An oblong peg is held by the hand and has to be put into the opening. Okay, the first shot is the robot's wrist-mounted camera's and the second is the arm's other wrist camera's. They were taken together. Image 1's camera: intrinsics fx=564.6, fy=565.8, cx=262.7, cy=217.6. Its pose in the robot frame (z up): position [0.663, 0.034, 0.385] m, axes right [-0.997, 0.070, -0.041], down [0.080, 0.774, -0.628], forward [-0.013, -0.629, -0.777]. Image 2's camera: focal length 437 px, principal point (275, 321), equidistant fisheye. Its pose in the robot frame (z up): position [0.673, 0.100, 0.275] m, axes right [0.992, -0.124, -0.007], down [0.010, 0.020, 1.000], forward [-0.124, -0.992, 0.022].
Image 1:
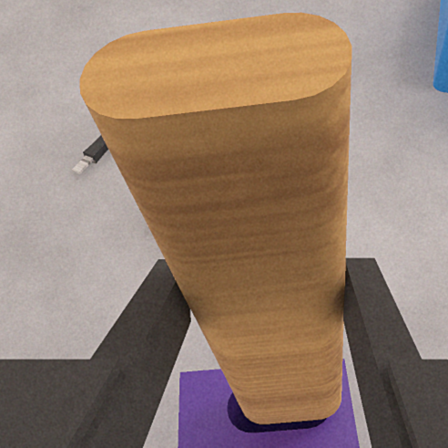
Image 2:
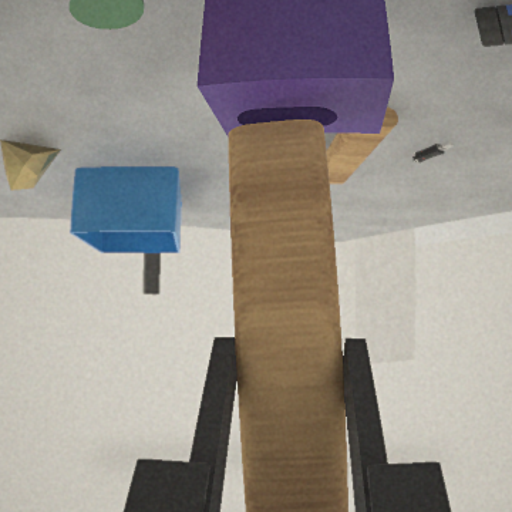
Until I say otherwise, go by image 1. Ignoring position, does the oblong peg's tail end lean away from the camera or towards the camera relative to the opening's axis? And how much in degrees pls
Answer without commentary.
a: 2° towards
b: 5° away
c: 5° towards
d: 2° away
c
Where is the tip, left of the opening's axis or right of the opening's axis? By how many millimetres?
right, 3.6 mm
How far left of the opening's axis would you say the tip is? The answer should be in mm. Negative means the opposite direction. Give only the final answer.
-3.6
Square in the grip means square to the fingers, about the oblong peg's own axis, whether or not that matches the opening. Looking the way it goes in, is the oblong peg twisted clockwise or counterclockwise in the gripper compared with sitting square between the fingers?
It's twisted counterclockwise in the gripper.
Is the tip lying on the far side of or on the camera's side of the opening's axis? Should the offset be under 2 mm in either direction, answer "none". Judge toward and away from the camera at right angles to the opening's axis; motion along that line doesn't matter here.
none
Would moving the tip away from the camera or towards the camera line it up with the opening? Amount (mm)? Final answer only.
towards, 0.4 mm
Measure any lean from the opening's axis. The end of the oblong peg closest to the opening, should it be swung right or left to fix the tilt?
It should be swung left.
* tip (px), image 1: (290, 397)
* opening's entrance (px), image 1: (279, 404)
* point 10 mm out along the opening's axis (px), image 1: (278, 392)
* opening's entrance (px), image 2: (287, 118)
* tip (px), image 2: (275, 132)
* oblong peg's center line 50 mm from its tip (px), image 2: (285, 286)
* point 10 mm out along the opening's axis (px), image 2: (287, 146)
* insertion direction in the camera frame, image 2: [0.01, -1.00, -0.02]
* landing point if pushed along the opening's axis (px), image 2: (275, 118)
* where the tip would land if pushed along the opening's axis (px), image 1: (290, 403)
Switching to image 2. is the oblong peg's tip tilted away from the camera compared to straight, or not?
yes
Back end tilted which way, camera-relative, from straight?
Toward the camera.
